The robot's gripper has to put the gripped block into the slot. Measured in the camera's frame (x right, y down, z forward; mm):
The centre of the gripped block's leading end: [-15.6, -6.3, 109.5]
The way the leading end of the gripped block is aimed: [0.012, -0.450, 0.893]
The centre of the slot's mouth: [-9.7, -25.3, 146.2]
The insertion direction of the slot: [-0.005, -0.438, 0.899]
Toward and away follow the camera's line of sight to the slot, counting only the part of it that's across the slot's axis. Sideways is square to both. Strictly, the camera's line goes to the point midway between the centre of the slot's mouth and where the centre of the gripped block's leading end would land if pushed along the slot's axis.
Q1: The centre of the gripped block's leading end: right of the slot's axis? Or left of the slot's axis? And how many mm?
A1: 5.5 mm left
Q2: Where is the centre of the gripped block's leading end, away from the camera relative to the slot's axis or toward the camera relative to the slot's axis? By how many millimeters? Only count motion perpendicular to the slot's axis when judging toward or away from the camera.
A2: 2.6 mm away
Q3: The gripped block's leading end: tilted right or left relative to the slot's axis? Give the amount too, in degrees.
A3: 1 deg right
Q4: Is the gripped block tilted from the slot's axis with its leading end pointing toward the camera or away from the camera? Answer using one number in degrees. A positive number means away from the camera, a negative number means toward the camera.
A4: -1
